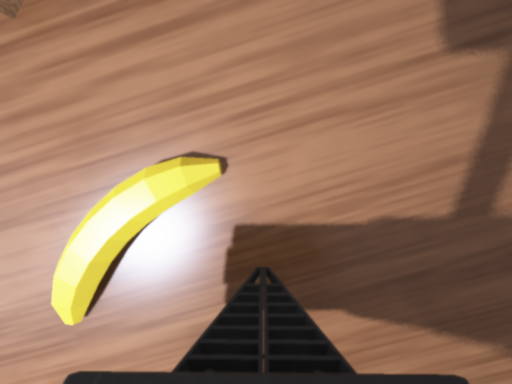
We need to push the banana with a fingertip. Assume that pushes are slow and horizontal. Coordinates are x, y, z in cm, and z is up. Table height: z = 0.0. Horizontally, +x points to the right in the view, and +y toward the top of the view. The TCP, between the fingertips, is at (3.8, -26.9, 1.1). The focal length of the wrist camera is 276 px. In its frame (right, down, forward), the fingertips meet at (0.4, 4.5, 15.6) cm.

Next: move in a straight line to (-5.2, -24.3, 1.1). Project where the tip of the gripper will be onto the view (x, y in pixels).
(102, 225)

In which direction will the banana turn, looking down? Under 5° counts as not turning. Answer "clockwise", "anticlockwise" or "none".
anticlockwise
